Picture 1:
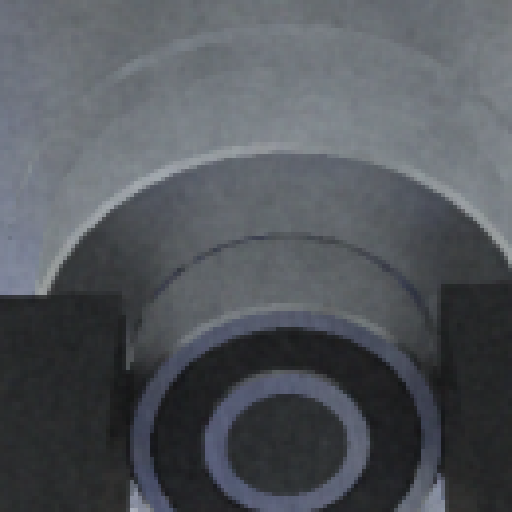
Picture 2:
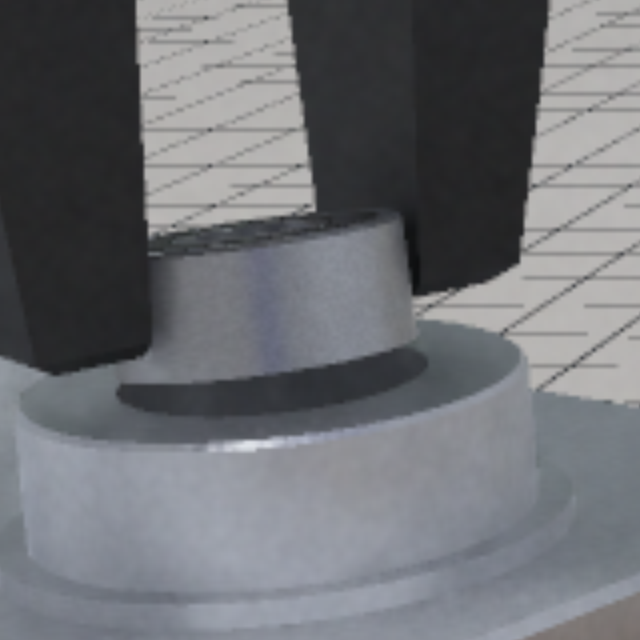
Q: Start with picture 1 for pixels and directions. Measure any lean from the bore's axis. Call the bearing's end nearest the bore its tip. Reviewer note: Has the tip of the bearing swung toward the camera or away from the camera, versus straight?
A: The tip has swung 7° away from the camera.

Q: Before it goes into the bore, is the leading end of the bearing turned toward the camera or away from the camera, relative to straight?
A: away
